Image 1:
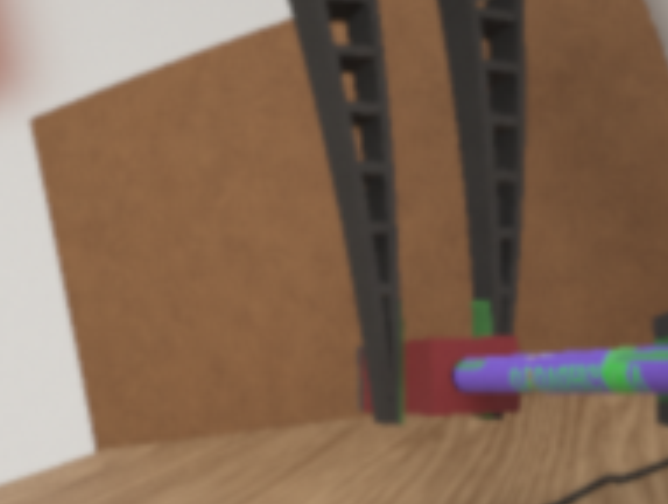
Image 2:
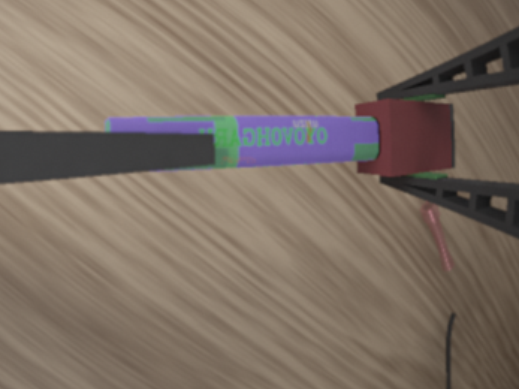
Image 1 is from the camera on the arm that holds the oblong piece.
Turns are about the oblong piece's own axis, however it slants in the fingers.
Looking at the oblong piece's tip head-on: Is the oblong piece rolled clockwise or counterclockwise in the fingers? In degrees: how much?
0°
